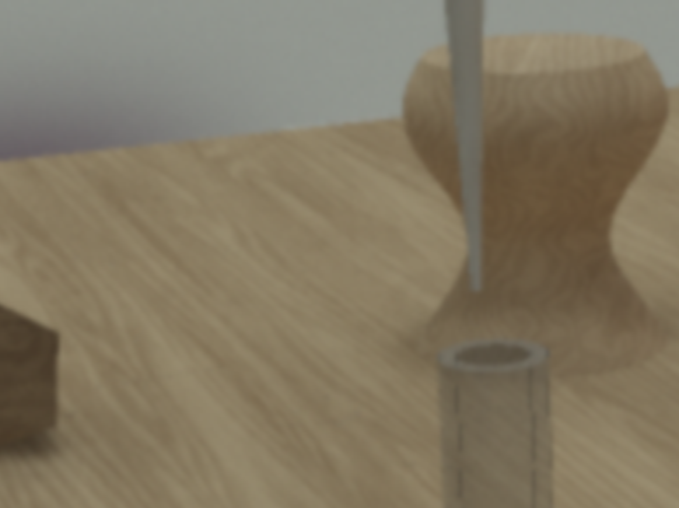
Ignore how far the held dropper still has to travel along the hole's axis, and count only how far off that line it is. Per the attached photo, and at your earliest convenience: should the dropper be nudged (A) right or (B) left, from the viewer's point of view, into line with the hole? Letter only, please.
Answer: A
